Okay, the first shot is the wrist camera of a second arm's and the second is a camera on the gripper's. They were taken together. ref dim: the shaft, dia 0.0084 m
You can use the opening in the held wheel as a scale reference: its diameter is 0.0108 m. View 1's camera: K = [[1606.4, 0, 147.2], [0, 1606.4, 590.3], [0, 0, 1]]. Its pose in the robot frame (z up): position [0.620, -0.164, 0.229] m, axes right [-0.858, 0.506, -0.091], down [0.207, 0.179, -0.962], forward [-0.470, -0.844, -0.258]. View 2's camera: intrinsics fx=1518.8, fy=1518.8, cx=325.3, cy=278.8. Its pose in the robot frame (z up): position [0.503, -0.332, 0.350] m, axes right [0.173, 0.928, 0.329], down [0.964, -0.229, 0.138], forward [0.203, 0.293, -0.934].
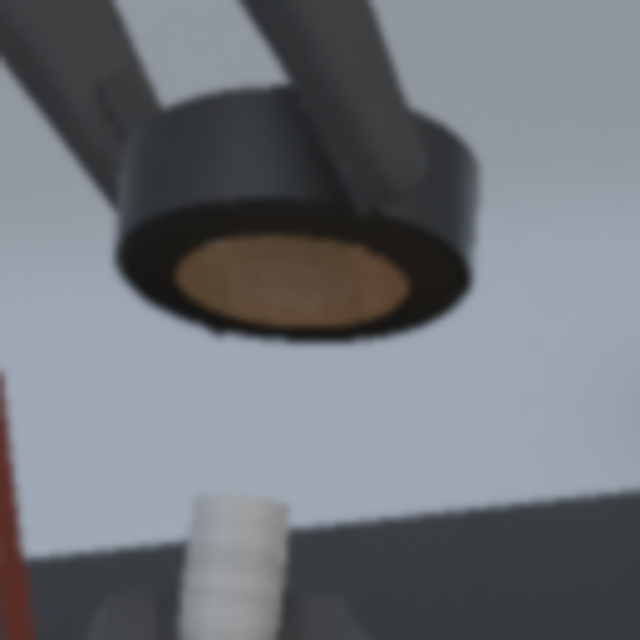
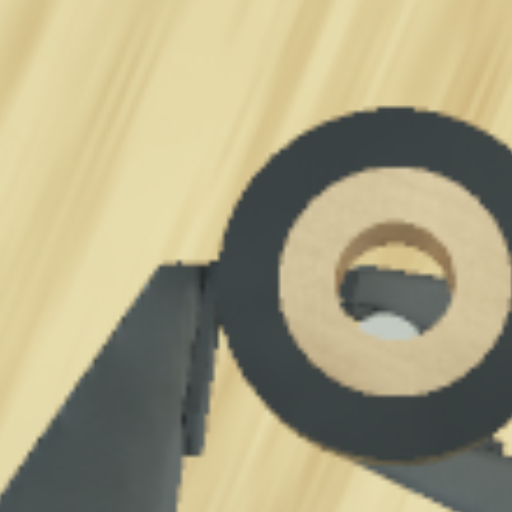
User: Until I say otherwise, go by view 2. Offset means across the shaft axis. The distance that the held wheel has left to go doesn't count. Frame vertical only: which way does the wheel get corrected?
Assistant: Toward the bottom
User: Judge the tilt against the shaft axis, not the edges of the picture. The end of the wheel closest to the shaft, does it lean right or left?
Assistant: It leans right.
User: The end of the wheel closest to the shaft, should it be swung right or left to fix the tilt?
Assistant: It should be swung left.
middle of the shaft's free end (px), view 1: [241, 504]
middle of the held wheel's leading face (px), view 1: [290, 284]
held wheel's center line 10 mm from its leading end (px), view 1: [299, 180]
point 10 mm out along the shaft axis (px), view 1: [252, 393]
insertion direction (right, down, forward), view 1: [-0.11, 0.98, -0.15]
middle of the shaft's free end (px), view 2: [385, 352]
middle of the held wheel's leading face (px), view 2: [394, 299]
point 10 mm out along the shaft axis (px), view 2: [389, 339]
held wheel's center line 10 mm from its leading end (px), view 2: [395, 281]
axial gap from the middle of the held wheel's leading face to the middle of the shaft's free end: 20.5 mm
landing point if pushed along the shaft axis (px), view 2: [385, 329]
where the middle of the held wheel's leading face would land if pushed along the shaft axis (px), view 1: [268, 509]
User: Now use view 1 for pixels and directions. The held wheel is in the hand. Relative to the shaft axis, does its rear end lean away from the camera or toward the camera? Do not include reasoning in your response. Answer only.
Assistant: away
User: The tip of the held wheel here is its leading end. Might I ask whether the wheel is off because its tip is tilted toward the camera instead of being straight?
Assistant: Yes
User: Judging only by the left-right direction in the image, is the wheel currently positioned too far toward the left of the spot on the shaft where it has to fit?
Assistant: No
